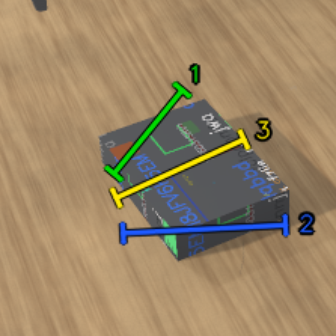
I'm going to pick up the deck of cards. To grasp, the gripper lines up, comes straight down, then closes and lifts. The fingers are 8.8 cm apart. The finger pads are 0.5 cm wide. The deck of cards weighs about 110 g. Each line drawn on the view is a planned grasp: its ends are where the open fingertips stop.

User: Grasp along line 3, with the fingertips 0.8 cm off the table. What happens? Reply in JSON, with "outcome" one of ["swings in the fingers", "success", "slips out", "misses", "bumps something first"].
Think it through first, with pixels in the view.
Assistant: Open fingertips: (116, 197) and (243, 139)
Way in: clear.
The fingers overlap it by 1.2 cm from their tips.
Width at the pads: 7.0 cm
Once gripped, the pads press on it about 5° from head-on.
Weight: about 110 g
Center of mass: (191, 175), 1.1 cm horizontally from the middle of where it's gripped
The pads can hold that.
Answer: {"outcome": "success"}
